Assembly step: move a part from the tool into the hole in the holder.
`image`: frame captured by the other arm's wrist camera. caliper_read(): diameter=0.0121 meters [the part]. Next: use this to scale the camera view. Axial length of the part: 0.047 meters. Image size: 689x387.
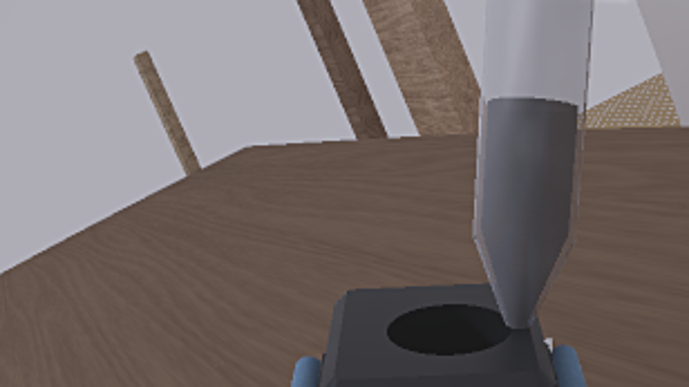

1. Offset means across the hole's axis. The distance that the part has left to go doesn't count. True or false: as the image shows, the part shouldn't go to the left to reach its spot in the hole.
False

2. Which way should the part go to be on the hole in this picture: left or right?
left

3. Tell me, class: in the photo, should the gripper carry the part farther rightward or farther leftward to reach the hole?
It should carry it farther leftward.

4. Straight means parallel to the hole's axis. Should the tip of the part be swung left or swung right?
It should be swung right.

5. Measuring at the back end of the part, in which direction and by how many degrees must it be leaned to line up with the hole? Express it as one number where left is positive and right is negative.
+5°

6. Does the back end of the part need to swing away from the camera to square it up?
No
